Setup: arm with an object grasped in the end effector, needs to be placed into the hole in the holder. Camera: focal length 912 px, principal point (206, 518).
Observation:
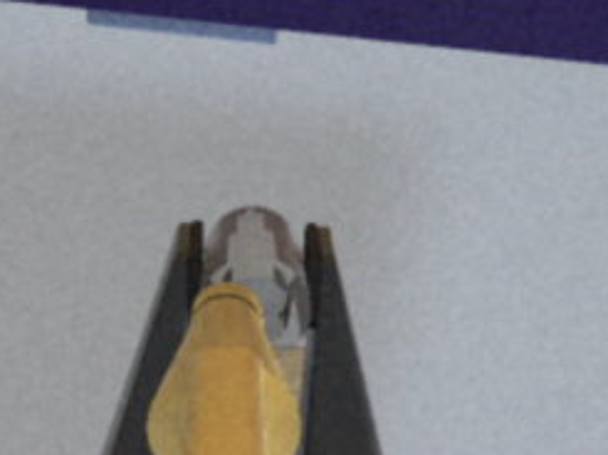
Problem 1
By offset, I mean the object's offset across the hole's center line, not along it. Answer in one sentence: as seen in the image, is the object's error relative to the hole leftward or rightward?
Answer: Its error is leftward.
